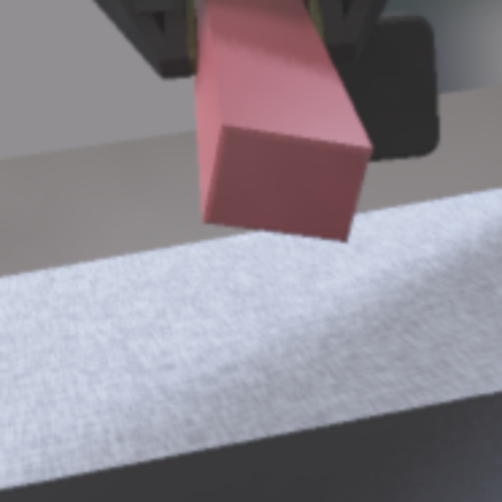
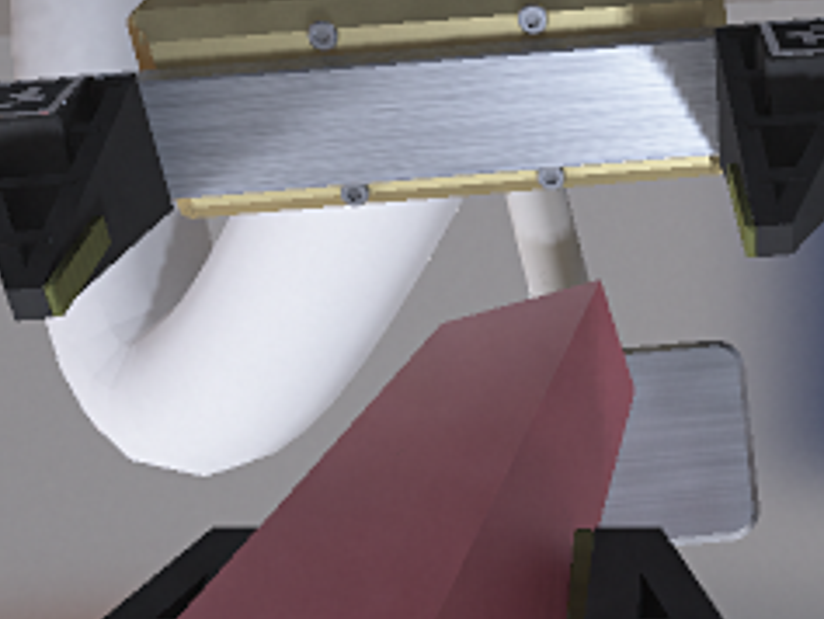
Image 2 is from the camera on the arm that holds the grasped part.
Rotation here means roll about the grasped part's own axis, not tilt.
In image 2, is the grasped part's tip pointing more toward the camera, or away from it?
Away
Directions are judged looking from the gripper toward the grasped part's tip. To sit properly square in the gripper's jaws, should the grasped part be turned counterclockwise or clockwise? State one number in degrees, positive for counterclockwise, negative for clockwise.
-16.0
